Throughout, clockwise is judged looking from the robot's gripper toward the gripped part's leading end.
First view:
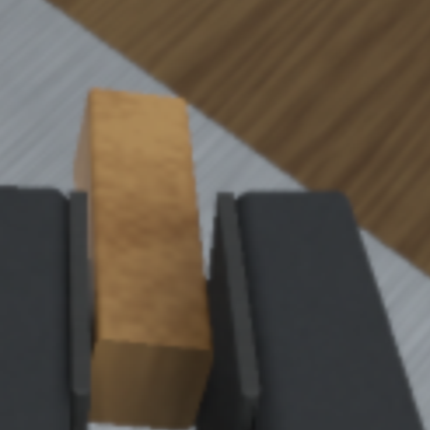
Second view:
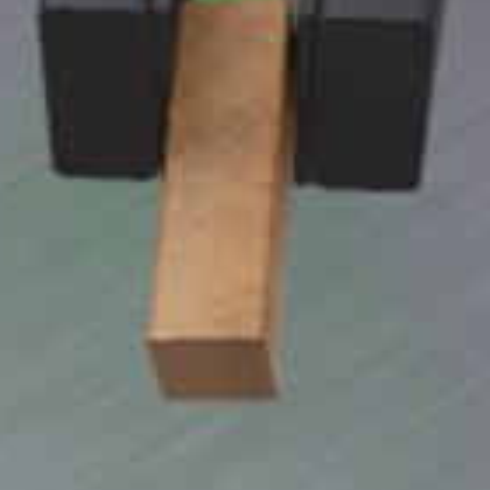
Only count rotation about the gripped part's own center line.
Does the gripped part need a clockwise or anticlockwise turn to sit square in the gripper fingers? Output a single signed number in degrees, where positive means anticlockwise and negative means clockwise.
+7
